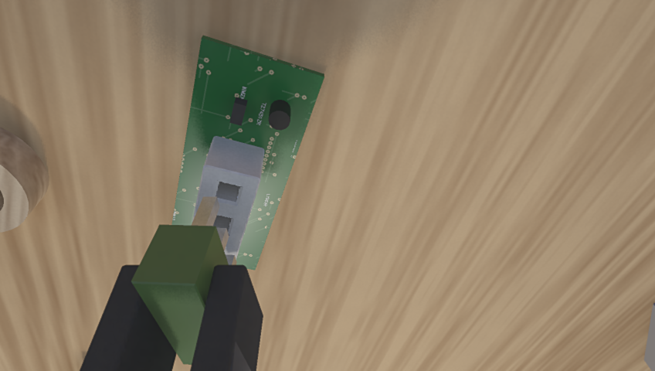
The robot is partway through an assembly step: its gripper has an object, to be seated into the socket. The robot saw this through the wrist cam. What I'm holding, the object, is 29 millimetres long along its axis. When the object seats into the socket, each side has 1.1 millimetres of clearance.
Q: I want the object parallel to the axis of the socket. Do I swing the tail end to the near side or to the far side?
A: near side
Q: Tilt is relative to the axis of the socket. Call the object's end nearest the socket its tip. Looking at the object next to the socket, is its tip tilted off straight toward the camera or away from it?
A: Its tip is tilted off toward the camera.
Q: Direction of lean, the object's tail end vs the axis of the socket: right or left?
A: left
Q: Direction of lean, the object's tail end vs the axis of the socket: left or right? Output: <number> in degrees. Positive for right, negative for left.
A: -4.6
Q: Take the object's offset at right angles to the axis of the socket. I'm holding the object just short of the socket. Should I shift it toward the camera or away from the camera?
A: I should shift it away from the camera.
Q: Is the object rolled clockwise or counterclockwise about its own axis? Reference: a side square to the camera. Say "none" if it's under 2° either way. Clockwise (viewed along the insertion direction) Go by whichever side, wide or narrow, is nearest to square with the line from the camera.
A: counterclockwise
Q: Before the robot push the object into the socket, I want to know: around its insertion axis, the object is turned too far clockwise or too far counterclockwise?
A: Too far counterclockwise
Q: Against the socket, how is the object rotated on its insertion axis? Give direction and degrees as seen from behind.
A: Anticlockwise 21.2°
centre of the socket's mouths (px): (219, 224)
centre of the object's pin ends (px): (221, 232)
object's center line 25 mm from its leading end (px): (193, 312)
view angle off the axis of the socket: 44.4°
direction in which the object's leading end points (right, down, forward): [0.06, -0.68, 0.73]
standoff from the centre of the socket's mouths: 3.4 mm
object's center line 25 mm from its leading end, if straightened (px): (204, 308)
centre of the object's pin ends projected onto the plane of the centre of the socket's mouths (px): (223, 223)
